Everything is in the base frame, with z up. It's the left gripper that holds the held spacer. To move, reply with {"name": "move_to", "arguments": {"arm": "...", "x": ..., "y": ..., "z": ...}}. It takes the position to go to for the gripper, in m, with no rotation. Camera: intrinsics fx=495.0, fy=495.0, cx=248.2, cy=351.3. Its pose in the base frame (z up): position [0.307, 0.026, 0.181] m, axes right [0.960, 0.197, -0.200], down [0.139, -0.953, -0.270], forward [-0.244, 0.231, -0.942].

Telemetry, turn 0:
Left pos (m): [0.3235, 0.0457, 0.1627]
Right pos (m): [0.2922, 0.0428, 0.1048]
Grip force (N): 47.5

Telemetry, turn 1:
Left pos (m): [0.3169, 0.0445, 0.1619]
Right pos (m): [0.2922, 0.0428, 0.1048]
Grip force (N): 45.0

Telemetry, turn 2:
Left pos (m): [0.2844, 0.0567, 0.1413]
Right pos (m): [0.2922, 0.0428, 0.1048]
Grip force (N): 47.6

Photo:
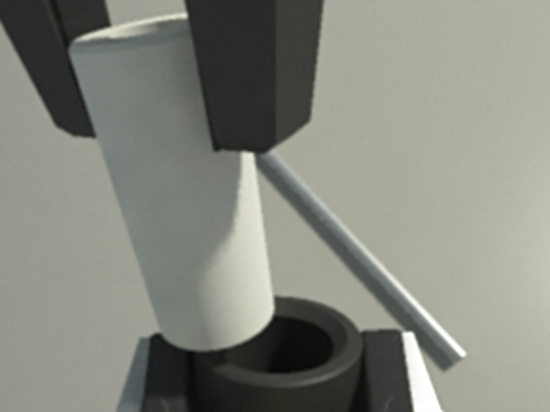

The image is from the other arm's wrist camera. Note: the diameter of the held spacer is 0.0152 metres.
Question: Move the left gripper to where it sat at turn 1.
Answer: {"name": "move_to", "arguments": {"arm": "left", "x": 0.3169, "y": 0.0445, "z": 0.1619}}

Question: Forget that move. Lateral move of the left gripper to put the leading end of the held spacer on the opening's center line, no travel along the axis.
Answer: {"name": "move_to", "arguments": {"arm": "left", "x": 0.2918, "y": 0.0593, "z": 0.1390}}
